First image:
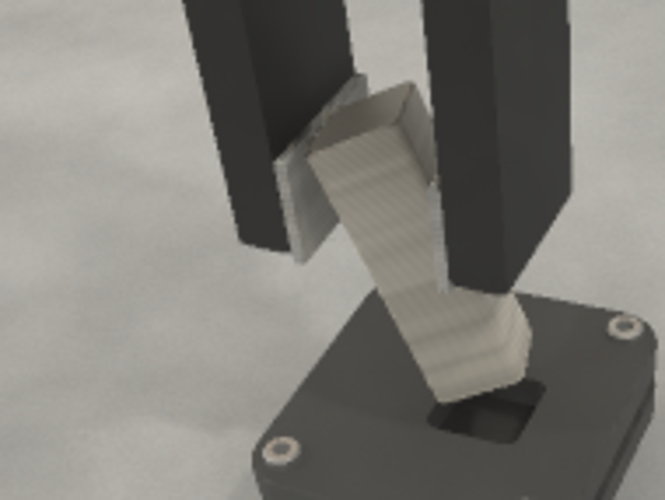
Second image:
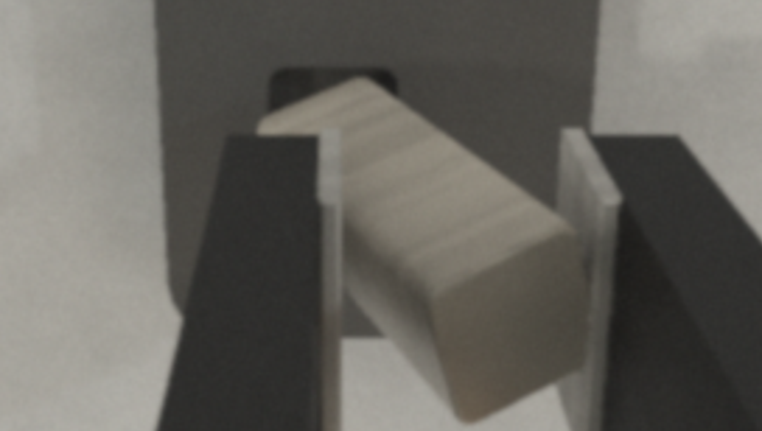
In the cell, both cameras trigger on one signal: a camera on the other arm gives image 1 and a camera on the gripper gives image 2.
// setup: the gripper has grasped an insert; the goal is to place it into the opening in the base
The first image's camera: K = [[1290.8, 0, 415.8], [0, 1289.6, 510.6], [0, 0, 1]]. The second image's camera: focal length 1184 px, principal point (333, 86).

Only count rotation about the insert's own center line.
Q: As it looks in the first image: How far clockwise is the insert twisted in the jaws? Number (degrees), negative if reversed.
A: -16.8
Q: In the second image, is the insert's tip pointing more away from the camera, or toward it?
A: away
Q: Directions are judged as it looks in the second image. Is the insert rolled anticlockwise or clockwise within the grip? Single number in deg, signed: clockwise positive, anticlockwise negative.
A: -16.8
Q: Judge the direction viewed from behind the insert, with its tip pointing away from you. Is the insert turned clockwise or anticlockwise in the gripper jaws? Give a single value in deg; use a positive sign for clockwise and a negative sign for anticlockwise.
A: -16.8
